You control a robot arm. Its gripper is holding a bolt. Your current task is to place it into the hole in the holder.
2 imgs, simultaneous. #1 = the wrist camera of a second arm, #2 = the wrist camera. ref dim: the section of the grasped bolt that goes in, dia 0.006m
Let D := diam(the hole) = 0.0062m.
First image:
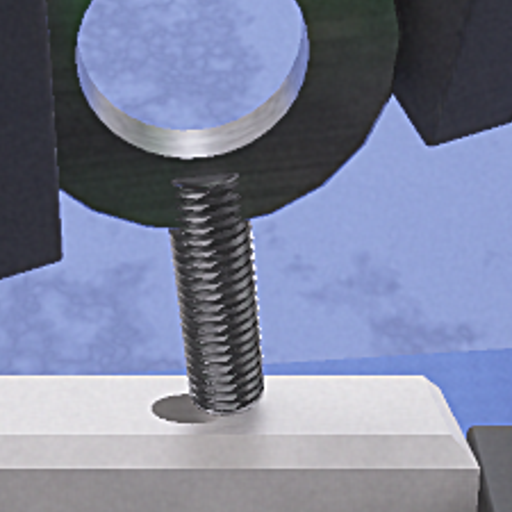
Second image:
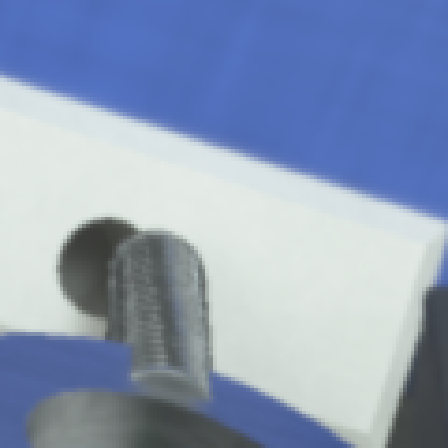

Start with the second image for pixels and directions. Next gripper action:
Tilt the bolt's rear end 11 degrees to the right and 17 degrees toward the top of the picture, pivoting on its tip. Shift the bolt 2.9 mm to the left. Then guide it straight in.
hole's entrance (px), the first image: [190, 408]
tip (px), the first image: [227, 392]
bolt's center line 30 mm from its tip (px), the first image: [190, 41]
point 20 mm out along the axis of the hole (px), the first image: [191, 153]
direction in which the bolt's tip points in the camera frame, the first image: [0.10, 0.78, 0.62]
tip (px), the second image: [156, 274]
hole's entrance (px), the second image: [106, 268]
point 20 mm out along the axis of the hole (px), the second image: [180, 293]
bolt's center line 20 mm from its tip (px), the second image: [159, 413]
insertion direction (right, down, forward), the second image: [-0.23, 0.00, 0.97]
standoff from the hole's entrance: 1.1 mm
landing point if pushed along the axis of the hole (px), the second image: [152, 272]
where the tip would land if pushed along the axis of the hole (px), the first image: [227, 405]
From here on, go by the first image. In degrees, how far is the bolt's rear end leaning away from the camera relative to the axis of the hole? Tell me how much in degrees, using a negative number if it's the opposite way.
-20
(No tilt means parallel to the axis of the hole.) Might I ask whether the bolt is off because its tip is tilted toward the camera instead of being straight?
No
